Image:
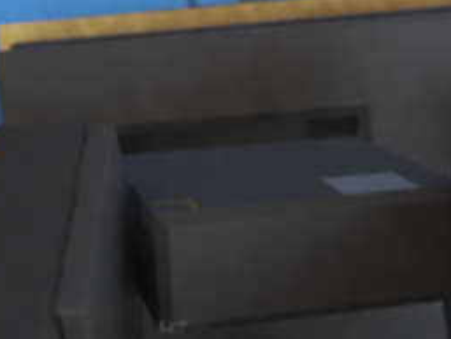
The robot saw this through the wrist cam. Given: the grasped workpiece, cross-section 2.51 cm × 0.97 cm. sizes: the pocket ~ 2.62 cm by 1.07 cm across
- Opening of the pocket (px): [240, 176]
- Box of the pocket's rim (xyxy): [113, 116, 365, 234]
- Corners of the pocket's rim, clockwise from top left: [113, 137], [358, 116], [365, 214], [125, 234]
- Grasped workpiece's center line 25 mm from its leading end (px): [304, 249]
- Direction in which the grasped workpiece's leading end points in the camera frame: [-0.26, -0.20, 0.95]
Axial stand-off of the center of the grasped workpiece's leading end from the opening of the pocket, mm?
Hard to tell from nearly end-on: probably 0 to 10 mm. A side view would settle it.
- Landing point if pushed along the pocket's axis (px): [239, 175]
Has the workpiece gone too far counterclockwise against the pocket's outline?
No
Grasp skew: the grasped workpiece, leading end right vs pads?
No
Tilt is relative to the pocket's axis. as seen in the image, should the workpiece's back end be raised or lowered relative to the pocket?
it should be lowered.
